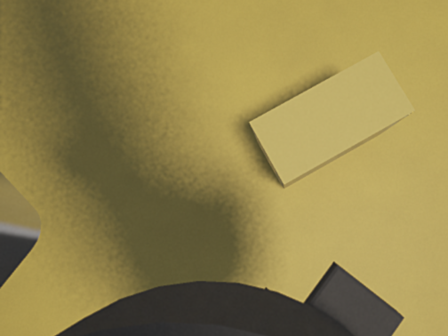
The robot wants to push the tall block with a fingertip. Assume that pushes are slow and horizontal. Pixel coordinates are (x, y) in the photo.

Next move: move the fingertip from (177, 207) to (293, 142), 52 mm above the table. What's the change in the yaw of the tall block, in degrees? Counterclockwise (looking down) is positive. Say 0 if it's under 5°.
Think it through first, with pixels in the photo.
In the photo, it goes mostly right.
The center of mass is at (324, 129). Projected to the push's height, it's at (327, 124).
The push's line passes through the center of mass.
Pushing right, through the center of mass, slides it with almost no turn.
Answer: 0
